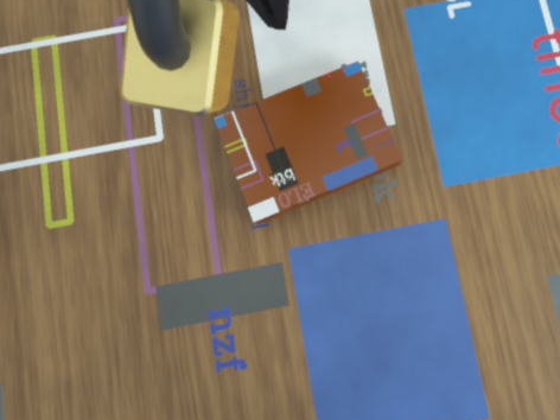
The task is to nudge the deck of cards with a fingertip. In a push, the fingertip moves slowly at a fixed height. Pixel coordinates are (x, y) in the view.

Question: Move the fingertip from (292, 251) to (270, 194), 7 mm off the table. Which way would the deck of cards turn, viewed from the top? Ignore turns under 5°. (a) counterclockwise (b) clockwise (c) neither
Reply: b
